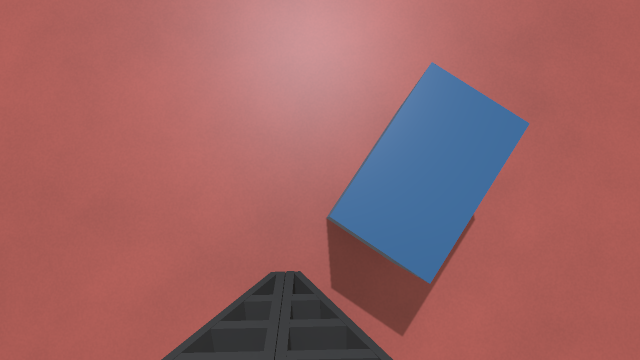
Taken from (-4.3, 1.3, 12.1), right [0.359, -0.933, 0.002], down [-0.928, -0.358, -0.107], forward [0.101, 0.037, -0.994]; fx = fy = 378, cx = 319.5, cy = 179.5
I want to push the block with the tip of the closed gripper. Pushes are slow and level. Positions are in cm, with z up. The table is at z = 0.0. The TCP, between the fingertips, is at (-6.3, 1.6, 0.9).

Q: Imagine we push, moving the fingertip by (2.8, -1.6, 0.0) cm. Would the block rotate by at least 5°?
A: No.

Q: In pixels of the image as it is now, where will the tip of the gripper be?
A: (370, 211)
